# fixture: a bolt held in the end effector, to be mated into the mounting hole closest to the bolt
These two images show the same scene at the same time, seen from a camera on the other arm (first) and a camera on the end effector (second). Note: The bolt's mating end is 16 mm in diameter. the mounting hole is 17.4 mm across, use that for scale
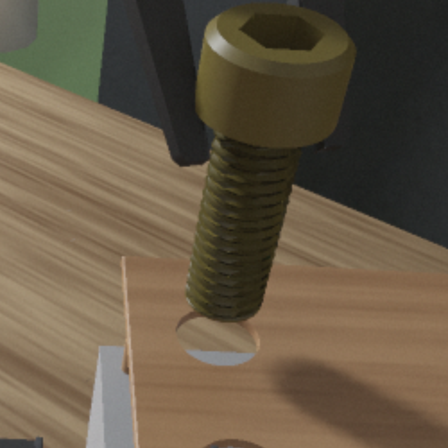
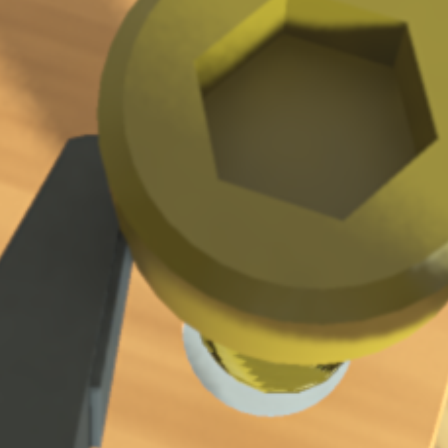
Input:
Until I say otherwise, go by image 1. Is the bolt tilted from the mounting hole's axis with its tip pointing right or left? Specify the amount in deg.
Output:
1° right
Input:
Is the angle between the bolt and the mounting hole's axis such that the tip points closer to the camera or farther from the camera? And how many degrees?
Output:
1° closer
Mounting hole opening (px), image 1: (217, 336)
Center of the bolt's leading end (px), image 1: (222, 298)
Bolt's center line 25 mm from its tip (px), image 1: (245, 195)
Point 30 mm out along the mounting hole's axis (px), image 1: (246, 219)
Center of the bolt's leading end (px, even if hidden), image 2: (278, 309)
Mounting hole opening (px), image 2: (268, 328)
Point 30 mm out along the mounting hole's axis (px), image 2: (278, 247)
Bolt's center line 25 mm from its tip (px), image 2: (289, 242)
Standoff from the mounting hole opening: 0.010 m
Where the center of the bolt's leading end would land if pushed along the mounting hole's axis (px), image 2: (275, 332)
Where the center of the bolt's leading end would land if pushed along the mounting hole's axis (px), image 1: (214, 335)
